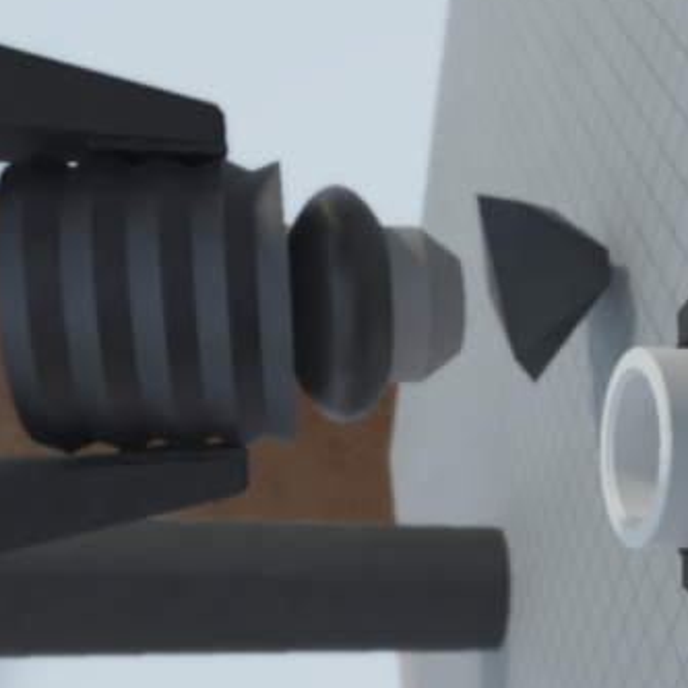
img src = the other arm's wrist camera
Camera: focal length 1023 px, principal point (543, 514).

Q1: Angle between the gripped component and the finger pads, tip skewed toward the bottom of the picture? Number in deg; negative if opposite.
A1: 0
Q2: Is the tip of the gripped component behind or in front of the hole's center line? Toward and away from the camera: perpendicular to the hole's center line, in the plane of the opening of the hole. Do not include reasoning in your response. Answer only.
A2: Behind
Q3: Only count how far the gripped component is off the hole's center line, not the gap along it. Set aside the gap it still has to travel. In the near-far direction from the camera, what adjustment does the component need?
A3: Move it nearer the camera.
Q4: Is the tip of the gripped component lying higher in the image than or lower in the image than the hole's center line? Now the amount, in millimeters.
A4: 18.1 mm higher
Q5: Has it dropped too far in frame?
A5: No
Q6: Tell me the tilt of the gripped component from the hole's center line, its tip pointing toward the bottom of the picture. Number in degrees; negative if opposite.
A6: -3
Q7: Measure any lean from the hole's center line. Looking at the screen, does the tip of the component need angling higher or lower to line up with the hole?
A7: Lower
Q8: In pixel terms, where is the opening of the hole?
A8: (630, 448)
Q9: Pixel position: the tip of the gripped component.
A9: (456, 305)
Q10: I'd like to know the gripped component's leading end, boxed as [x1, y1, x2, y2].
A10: [448, 255, 465, 354]
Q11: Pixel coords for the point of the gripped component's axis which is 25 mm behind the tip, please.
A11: (256, 306)
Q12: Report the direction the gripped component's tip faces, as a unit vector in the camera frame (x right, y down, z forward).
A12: [0.97, -0.06, 0.25]
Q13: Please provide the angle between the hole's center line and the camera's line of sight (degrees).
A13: 70
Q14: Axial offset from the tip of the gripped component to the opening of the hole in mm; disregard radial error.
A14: 23.4 mm
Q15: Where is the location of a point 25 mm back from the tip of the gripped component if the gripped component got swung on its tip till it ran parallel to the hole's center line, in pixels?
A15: (256, 296)
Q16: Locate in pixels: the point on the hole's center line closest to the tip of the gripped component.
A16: (459, 446)
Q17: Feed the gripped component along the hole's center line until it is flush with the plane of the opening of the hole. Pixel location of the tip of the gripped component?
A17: (627, 313)
